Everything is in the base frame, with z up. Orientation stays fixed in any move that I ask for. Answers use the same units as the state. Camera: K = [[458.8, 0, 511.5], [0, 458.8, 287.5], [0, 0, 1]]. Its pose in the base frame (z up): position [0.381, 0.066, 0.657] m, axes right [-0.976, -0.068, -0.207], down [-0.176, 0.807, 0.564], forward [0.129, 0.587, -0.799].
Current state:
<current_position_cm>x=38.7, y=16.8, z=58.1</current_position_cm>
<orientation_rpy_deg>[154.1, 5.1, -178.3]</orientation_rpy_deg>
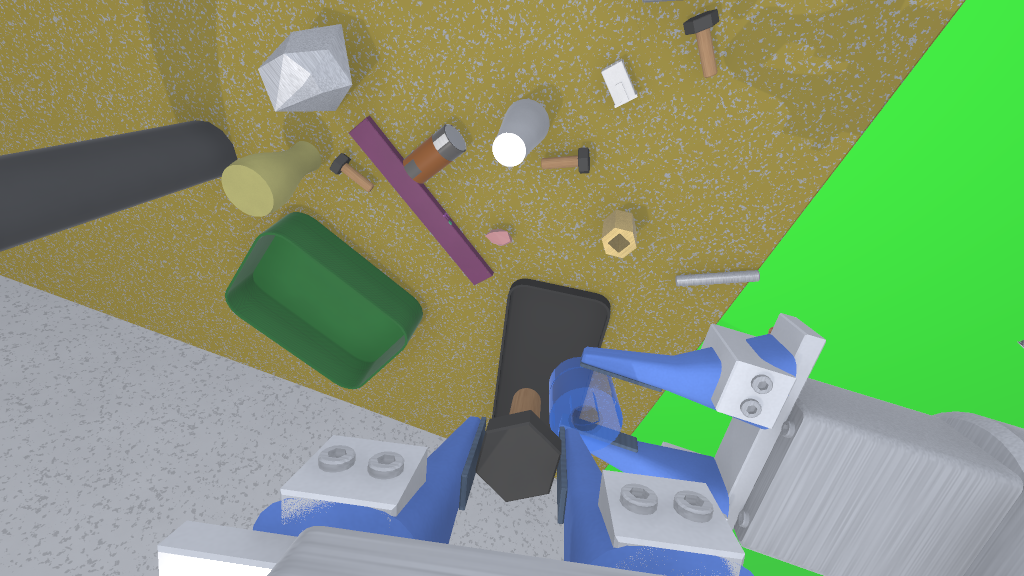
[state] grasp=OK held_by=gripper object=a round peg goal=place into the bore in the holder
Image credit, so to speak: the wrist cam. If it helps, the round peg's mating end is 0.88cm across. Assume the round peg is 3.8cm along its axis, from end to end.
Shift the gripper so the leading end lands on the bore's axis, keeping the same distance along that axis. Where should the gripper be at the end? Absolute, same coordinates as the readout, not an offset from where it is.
x=36.8, y=17.2, z=58.0
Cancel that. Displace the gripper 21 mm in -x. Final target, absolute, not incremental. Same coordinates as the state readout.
x=36.6, y=16.8, z=58.1
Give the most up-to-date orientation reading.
[154.1, 5.1, -178.3]
